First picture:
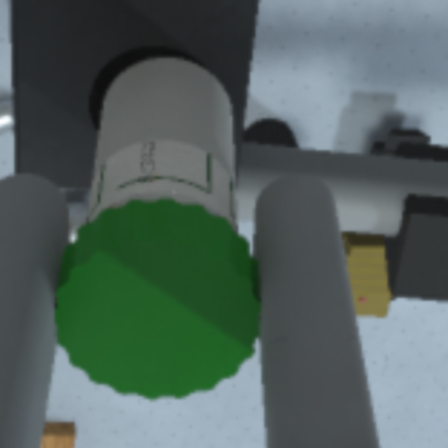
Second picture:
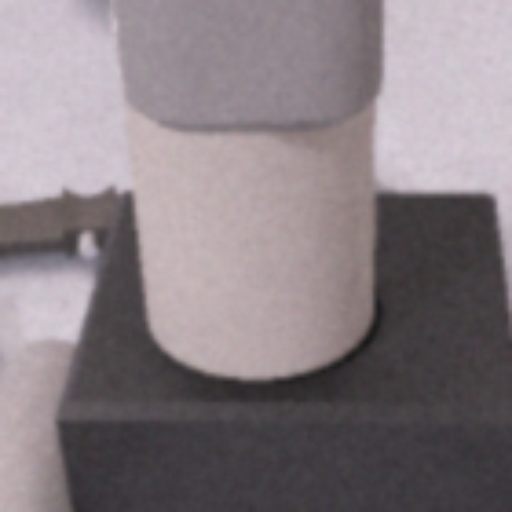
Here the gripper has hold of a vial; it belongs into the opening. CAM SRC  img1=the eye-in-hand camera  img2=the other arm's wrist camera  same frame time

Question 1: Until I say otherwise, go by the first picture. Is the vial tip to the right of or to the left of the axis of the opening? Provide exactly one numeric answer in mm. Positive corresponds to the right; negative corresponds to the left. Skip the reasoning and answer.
2.4

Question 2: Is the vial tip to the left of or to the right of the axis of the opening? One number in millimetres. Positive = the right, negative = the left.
2.4

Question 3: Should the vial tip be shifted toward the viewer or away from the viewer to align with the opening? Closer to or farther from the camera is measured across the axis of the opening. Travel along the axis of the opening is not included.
Toward

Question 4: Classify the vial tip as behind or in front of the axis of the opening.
Behind

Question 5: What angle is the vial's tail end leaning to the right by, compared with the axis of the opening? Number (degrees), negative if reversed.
0
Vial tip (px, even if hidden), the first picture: (167, 114)
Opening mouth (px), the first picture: (155, 107)
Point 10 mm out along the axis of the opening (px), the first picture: (154, 132)
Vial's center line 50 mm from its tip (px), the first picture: (160, 266)
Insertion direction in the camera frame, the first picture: [-0.01, -0.62, 0.78]
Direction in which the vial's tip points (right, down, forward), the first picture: [-0.01, -0.62, 0.78]
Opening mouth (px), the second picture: (269, 311)
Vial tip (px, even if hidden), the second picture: (261, 315)
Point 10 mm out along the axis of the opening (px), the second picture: (266, 239)
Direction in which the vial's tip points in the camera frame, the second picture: [0.00, 0.77, 0.64]
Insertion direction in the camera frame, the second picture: [0.00, 0.77, 0.64]
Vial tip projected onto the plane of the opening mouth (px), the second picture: (261, 323)
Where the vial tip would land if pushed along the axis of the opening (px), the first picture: (167, 111)
